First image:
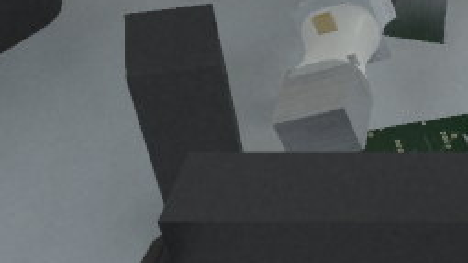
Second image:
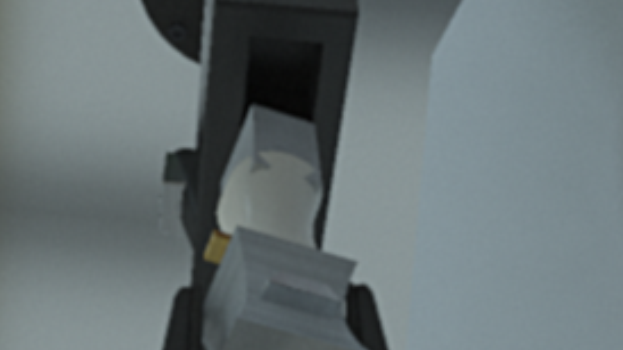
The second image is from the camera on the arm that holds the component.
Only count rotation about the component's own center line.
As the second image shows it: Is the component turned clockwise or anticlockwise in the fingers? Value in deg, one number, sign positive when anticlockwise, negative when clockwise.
-21
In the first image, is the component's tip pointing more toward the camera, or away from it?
toward
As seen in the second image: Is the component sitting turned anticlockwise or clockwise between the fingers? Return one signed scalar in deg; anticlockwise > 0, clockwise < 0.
-21
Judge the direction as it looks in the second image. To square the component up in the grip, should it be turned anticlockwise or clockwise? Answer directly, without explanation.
anticlockwise
